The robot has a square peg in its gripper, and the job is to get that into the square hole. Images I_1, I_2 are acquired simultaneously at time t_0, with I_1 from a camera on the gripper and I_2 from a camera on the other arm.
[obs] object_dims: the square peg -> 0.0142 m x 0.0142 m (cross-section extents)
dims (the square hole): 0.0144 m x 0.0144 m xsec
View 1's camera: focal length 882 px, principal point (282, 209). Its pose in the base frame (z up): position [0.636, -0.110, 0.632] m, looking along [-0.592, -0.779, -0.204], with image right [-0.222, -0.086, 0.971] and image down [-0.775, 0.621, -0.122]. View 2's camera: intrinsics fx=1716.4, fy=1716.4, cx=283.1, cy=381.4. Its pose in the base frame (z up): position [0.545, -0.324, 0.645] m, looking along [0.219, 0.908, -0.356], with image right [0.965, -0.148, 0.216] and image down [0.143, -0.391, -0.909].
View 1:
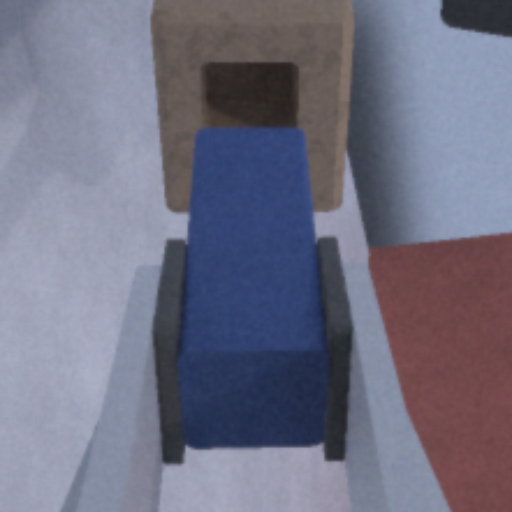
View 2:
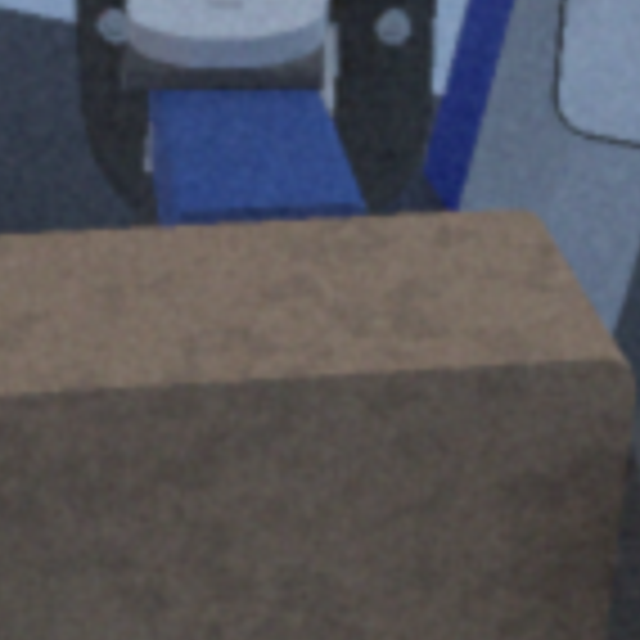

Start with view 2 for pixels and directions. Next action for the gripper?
It's lined up and straight, so push it straight in.

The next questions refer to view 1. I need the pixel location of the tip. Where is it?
(250, 173)

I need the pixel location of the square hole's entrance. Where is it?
(250, 105)

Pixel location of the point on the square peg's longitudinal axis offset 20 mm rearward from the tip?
(252, 271)

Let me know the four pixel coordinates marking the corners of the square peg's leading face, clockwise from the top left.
(194, 128), (305, 127), (302, 214), (199, 216)

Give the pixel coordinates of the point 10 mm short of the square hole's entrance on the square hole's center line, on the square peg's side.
(250, 141)

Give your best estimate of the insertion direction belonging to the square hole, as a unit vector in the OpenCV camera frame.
[-0.03, -0.60, 0.80]

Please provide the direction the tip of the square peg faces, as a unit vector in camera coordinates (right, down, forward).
[-0.04, -0.60, 0.80]

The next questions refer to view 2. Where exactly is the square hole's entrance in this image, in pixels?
(302, 416)

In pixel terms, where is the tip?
(272, 292)

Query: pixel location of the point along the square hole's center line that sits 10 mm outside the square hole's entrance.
(283, 343)

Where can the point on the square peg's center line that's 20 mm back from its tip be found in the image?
(245, 184)

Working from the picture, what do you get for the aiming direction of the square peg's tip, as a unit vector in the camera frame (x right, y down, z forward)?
[0.12, 0.50, -0.86]

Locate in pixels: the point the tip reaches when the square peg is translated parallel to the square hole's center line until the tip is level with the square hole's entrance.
(303, 417)

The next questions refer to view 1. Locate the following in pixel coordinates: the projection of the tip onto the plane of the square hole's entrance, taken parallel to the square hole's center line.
(249, 105)

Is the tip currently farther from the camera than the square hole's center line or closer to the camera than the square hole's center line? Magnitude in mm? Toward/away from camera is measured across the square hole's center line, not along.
0 mm
